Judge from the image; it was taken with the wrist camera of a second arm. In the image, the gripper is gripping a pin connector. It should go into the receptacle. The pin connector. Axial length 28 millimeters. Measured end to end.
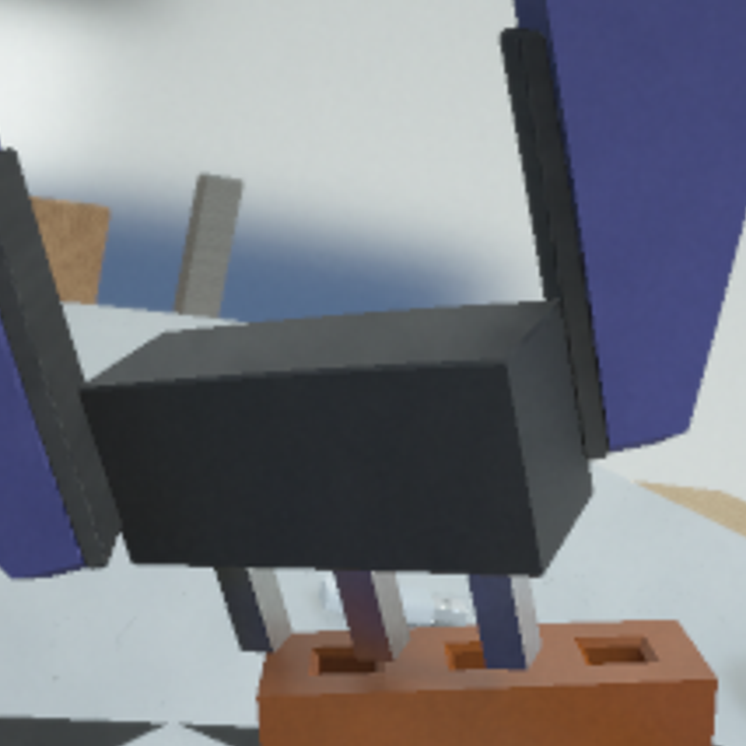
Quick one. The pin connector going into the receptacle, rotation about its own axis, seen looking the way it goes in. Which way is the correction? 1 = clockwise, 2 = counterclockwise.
2

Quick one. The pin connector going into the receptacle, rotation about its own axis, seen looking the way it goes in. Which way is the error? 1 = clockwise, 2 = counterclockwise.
1

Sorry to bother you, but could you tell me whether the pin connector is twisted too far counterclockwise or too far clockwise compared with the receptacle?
Clockwise

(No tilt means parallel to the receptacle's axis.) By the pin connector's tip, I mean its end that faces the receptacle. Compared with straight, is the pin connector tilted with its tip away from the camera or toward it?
It's tilted with its tip away from the camera.

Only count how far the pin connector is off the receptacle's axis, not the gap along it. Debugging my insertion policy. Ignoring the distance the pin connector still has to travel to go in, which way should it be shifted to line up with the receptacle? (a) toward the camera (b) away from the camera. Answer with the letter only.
b

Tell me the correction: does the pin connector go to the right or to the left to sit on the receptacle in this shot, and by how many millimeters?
To the right, 8.6 millimeters

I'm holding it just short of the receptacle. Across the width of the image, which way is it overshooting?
To the left.

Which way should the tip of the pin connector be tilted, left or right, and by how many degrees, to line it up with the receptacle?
Left, 10 degrees

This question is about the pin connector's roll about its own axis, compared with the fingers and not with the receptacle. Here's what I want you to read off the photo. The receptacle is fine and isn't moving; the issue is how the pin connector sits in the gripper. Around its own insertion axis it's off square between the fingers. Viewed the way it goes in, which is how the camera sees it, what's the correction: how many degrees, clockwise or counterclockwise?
28 degrees counterclockwise

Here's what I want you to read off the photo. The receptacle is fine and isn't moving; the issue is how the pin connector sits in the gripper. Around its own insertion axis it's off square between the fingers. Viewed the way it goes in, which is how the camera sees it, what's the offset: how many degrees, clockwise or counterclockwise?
28 degrees clockwise

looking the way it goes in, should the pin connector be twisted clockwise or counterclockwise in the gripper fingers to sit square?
counterclockwise
